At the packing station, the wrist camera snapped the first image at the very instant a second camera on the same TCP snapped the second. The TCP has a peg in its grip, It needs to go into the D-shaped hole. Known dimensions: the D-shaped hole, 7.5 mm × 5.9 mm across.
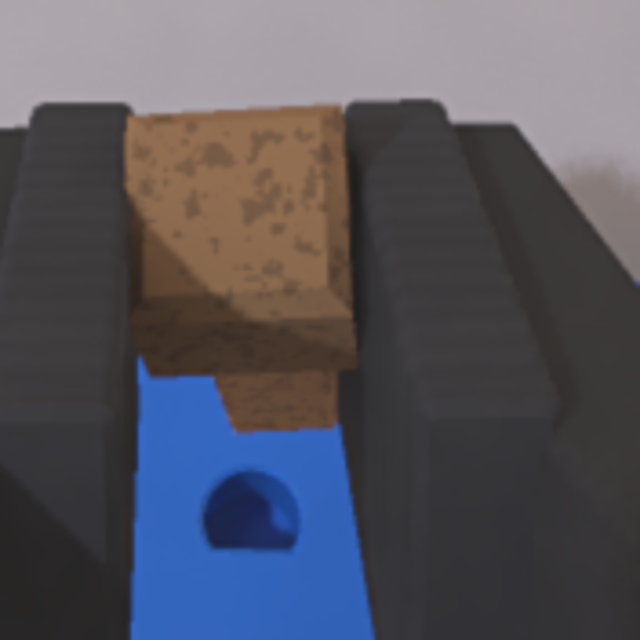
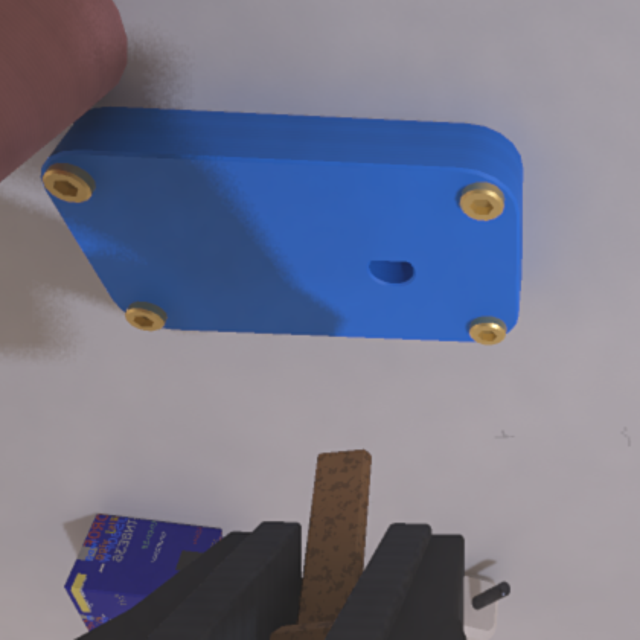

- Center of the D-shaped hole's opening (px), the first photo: [252, 518]
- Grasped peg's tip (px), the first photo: [283, 396]
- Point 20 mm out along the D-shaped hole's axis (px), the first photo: [263, 458]
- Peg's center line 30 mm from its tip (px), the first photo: [238, 223]
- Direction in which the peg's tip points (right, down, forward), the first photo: [0.10, 0.48, 0.87]
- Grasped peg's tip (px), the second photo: [344, 458]
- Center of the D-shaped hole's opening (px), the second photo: [391, 271]
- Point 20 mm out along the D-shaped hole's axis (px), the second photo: [367, 373]
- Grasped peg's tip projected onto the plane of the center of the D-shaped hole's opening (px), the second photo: [387, 273]
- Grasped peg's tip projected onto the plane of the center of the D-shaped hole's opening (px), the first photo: [260, 510]

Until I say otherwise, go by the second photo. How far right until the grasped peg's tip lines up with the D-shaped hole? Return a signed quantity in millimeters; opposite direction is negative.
0

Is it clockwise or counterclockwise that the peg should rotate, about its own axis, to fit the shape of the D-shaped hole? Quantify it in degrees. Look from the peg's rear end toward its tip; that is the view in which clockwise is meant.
Clockwise, 3°

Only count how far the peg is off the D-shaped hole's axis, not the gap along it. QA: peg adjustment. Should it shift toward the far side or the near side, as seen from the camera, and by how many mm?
Near side, 1 mm

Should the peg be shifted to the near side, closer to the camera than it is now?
Yes

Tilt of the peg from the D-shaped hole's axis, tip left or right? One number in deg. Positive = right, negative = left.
-7

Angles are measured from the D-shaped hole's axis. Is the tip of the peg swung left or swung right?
It's swung left.

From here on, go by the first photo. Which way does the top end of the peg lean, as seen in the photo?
Left

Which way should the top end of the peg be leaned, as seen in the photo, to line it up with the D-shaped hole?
Right
